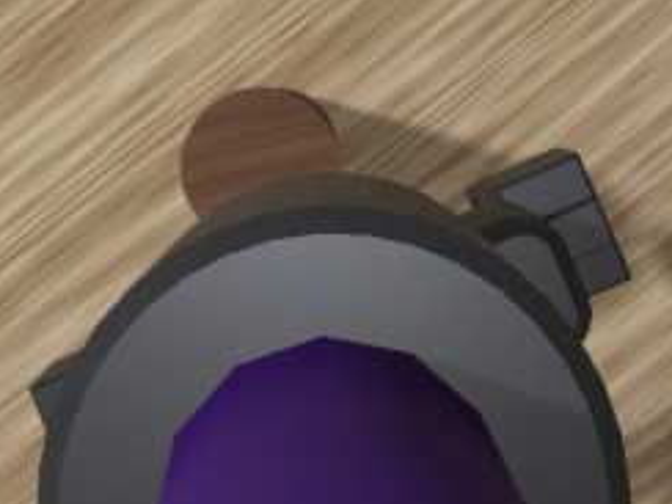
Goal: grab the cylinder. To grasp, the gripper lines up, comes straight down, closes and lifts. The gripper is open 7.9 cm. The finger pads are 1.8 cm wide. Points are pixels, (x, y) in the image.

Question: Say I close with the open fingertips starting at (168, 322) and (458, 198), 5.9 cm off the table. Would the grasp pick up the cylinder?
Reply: No.
